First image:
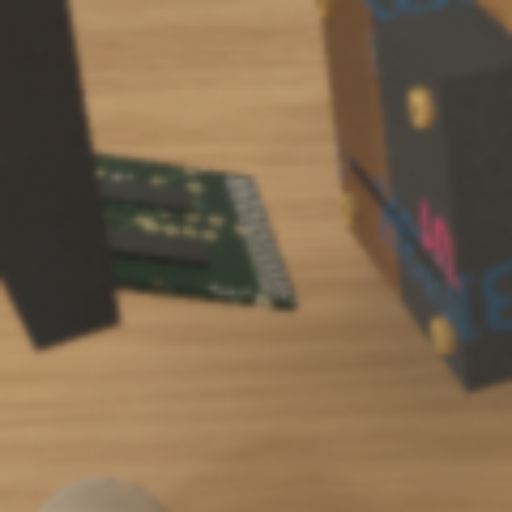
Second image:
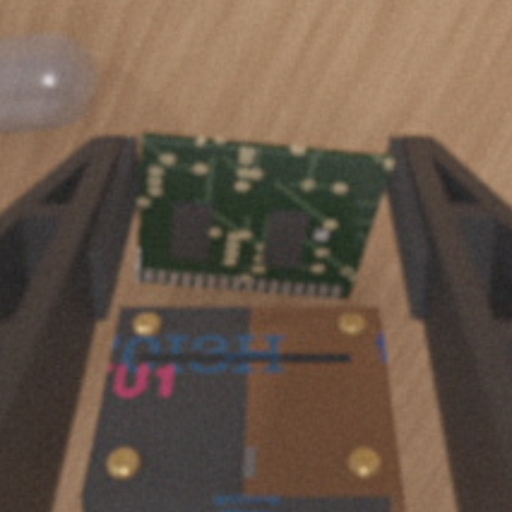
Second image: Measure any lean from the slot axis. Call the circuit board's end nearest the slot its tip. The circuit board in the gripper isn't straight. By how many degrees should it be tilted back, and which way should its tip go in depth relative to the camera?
21°, tip toward the camera

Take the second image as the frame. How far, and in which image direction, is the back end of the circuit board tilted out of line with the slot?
6° to the right

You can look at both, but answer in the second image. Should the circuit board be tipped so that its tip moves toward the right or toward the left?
Its tip should move toward the right.

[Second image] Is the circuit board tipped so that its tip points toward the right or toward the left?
Its tip points toward the left.

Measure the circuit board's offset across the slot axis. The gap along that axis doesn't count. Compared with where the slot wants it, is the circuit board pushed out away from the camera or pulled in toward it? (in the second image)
Pulled in
